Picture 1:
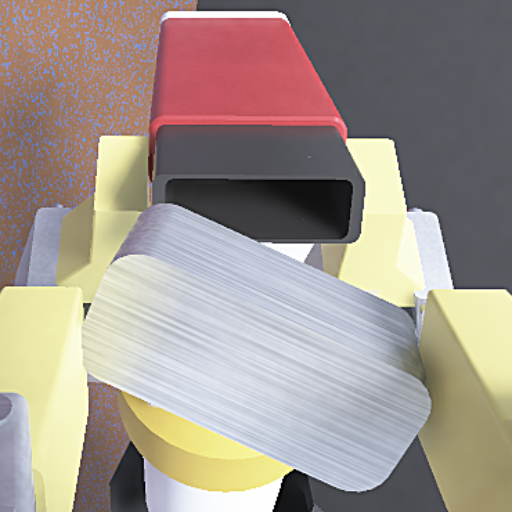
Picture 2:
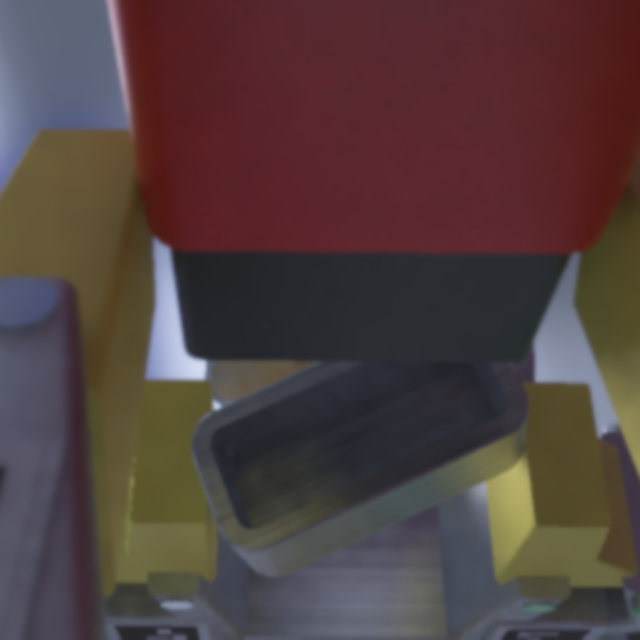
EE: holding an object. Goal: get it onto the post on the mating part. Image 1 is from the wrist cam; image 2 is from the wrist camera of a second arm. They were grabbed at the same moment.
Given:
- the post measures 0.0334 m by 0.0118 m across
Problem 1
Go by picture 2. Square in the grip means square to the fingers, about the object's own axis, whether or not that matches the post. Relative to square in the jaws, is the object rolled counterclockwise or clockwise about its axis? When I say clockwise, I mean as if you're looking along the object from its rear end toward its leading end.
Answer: Clockwise
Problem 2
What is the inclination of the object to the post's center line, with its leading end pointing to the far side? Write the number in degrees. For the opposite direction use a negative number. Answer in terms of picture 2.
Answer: -6
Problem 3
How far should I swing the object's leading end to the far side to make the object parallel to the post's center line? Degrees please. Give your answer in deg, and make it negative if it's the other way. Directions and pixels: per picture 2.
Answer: 6
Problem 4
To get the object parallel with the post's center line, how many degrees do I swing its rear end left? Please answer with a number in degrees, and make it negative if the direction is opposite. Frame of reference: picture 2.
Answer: 8
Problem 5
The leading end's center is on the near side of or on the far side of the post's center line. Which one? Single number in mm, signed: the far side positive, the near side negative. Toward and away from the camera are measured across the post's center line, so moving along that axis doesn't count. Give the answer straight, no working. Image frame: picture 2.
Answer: -1.6
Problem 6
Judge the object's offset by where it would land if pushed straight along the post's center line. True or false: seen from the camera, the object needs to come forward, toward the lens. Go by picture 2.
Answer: False
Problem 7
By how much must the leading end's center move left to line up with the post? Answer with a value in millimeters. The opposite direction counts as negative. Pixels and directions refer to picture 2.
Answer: 2.2
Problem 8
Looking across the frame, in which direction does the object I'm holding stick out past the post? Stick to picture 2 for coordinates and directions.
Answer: To the right.
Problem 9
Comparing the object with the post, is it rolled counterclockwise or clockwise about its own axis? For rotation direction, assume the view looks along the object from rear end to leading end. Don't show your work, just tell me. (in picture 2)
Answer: Clockwise
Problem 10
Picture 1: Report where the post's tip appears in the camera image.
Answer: (257, 209)
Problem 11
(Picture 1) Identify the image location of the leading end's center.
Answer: (260, 309)
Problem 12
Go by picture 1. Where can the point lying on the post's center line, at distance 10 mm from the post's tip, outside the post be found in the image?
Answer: (263, 237)
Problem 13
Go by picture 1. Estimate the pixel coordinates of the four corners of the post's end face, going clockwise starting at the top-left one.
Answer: (151, 174), (367, 175), (359, 243), (152, 242)
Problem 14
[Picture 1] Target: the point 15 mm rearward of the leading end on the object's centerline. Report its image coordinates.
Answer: (250, 368)
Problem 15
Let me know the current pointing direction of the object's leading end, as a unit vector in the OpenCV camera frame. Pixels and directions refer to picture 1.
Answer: [0.16, -0.38, 0.91]
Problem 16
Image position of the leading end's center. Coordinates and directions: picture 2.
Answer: (357, 421)
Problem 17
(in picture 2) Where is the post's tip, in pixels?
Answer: (354, 304)
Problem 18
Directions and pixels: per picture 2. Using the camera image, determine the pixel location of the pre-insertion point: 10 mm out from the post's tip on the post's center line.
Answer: (349, 345)
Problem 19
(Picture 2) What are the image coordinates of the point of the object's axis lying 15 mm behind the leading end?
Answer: (368, 454)
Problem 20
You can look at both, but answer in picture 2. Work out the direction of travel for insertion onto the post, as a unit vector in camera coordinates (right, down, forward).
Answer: [0.00, -0.60, -0.80]
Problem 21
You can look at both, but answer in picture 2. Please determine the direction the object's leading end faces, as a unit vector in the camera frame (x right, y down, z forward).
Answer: [-0.16, -0.53, -0.83]
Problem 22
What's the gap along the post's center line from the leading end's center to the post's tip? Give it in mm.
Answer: 27.5 mm
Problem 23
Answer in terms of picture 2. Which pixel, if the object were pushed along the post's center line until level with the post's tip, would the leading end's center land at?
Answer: (374, 323)
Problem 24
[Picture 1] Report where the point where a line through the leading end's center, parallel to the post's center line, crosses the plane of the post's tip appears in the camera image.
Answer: (245, 220)
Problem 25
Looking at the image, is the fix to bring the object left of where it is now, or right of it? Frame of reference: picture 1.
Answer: The fix is to bring it right.
